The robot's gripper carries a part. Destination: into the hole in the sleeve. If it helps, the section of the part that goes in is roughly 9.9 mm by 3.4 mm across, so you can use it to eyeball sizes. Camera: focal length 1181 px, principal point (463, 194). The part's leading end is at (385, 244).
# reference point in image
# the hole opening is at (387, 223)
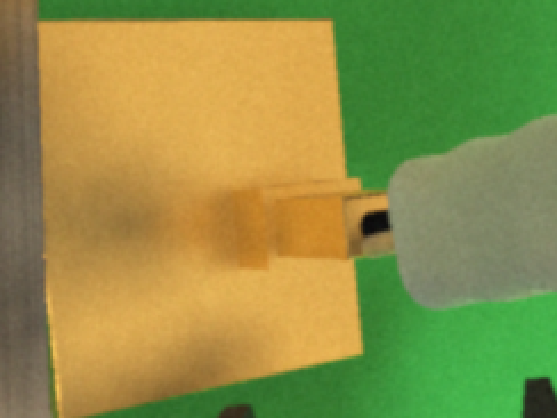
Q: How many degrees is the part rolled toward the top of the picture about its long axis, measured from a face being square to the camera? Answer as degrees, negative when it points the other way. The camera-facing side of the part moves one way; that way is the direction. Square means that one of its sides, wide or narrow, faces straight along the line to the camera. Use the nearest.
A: 3
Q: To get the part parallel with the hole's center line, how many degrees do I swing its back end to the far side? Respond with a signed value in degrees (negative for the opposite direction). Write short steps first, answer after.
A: Tip at (385, 244)
30 mm back along its center line: (499, 219)
If it were straight, that would be at (514, 248)
The difference has a component of 13.2 px to the near side
At about 5.36 px/mm, that's 13.2 / 5.36 = 2.5 mm
Its back end leans asin(2.5 / 30) = 5° that way, so its tip points to the far side
Final answer: 5
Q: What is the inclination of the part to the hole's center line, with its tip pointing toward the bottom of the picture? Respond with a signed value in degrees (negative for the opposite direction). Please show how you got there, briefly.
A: Tip at (385, 244)
30 mm back along its center line: (499, 219)
If it were straight, that would be at (514, 248)
The difference has a component of 28.3 px toward the top of the picture
At about 7.24 px/mm, that's 28.3 / 7.24 = 3.9 mm
Its back end leans asin(3.9 / 30) = 7° that way, so its tip points toward the bottom of the picture
Final answer: 7
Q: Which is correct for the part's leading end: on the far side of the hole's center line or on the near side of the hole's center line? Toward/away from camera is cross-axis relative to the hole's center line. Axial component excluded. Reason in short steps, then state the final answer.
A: Tip at (385, 244), hole at (387, 223)
Gap along the axis ≈ 2.3 mm
Pushed straight in, it lands at (377, 244)
Its miss has a component of 9.8 px to the near side
Scale that way ≈ 5.05 px/mm
Offset = 9.8 / 5.05 = 1.9 mm
Final answer: near side
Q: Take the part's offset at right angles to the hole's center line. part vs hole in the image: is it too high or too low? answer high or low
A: low
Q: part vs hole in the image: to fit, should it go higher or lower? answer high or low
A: high
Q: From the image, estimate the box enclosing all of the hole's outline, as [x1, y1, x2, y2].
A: [359, 207, 414, 239]
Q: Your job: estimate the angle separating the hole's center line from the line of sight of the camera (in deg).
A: 36°
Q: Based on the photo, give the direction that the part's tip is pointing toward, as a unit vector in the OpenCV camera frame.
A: [-0.58, 0.15, 0.80]
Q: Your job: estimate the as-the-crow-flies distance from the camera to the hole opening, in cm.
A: 19.0 cm
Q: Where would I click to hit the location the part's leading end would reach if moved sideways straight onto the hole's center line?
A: (396, 223)
